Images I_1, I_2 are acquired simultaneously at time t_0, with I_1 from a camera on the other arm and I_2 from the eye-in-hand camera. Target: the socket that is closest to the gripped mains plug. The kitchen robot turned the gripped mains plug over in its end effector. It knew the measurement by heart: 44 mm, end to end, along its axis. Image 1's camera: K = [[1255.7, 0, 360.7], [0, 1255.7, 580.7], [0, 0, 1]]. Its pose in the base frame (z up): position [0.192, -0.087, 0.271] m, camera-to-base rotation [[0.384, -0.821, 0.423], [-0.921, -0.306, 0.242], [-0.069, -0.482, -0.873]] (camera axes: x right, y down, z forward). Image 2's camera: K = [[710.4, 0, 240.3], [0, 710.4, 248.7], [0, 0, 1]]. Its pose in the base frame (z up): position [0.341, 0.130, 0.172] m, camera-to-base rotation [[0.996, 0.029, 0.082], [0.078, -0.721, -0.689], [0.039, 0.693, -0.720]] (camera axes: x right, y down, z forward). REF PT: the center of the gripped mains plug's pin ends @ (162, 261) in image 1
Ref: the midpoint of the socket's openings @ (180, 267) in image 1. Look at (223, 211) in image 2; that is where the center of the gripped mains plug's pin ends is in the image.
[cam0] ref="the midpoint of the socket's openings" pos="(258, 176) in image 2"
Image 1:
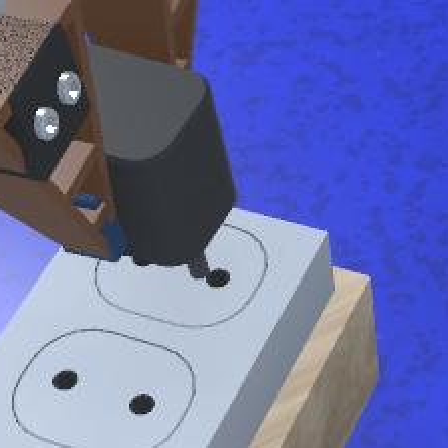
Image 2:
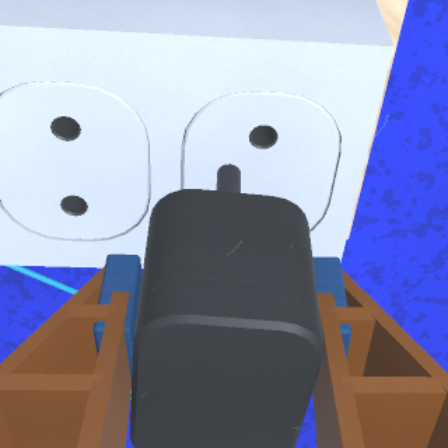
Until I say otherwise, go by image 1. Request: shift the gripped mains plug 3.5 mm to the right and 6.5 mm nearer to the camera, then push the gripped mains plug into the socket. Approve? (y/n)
No. That move goes the wrong way. Roll the gripped mains plug 2.8° anticlockwise, as seen from its tail end. Move the gripped mains plug 3.5 mm to the right and 6.5 mm further from the camera. Then guide it straight in.
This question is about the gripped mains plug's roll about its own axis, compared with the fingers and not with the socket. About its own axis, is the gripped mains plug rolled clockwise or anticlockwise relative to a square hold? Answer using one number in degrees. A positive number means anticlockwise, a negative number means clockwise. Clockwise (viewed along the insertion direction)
-5.8
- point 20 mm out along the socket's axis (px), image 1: (162, 202)
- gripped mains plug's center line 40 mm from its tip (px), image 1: (112, 117)
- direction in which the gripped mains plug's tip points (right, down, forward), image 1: [0.10, 0.46, 0.88]
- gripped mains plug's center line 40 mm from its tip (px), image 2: (221, 381)
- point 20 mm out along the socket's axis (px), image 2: (264, 244)
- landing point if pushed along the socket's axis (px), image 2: (222, 180)
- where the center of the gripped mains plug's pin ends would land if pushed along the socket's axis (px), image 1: (171, 292)
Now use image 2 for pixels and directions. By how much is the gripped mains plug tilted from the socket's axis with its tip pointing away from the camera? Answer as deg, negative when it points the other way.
1.3
